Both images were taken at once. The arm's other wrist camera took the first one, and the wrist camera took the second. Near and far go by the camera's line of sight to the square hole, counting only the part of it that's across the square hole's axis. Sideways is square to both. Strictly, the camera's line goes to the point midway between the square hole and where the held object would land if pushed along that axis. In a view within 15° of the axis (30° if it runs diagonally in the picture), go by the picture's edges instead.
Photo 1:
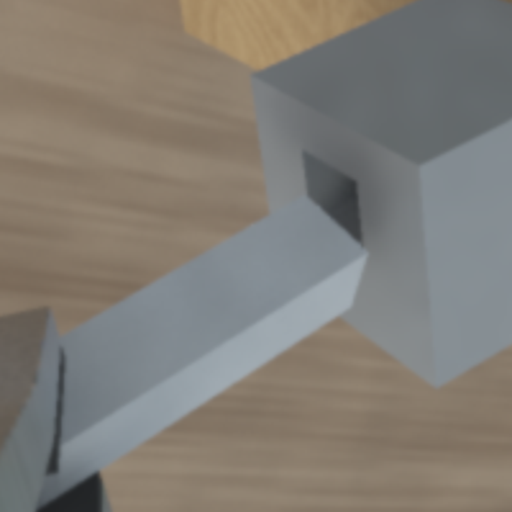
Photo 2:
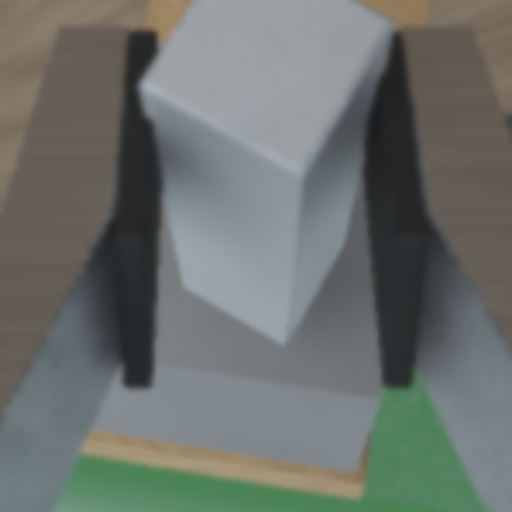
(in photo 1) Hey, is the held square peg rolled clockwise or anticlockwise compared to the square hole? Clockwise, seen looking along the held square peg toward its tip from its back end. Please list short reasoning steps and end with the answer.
Across its tip, its midline runs from (299, 221) to (361, 279)
Matched to the square hole, that would run from (299, 232) to (362, 267)
So it's rolled about 21° clockwise
Final answer: clockwise
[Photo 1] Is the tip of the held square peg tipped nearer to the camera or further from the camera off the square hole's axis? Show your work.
If it were straight, the held square peg would be seen about 62° from end-on
It's seen about 58° from end-on
Its back end leans 62 - 58 = 4° nearer to the camera, so its tip points further from the camera
Final answer: further
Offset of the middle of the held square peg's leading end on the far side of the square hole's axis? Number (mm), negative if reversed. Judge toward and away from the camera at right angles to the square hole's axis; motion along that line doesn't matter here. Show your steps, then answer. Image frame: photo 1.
Photo 1: tip at (330, 249), square hole at (332, 200)
Photo 2: tip at (263, 267), square hole at (271, 205)
Let g be the gap along the axis, d the offset away from photo 1's camera, and s the offset downward in photo 1
s ≈ 5.6 mm
In photo 1 it looks 3.2 mm out along the axis: 0.88 g + 0.48 d - 0.01 s = 3.2
In photo 2 it looks -6.0 mm out along the axis: 0.34 g + 0.78 d - 0.53 s = -6.0
Solving: g = 7.6 mm, d = -7.2 mm
Final answer: -7.2
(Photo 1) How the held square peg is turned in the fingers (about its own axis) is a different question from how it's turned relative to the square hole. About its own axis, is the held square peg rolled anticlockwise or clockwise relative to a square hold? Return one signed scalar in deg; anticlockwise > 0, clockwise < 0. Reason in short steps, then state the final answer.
Across its tip, its midline runs from (299, 221) to (361, 279)
Square in the fingers, that would run from (300, 238) to (361, 261)
So it's rolled about 30° clockwise
Final answer: -30
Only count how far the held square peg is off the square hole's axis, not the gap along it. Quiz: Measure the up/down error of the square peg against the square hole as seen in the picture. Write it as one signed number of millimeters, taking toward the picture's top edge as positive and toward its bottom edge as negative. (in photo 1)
-5.6 mm
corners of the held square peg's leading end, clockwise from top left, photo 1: (306, 192), (370, 251), (353, 305), (293, 247)
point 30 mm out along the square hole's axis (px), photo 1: (149, 292)
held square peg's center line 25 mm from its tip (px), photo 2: (265, 205)
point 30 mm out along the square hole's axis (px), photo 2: (278, 88)
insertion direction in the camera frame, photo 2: [0.01, 0.38, 0.93]
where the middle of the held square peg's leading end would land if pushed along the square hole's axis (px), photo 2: (262, 290)
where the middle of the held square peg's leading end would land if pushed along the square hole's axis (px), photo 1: (376, 225)
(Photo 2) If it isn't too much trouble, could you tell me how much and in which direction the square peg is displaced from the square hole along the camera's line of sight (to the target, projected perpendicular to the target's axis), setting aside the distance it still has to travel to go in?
9.2 mm toward the camera
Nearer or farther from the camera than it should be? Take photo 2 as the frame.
nearer
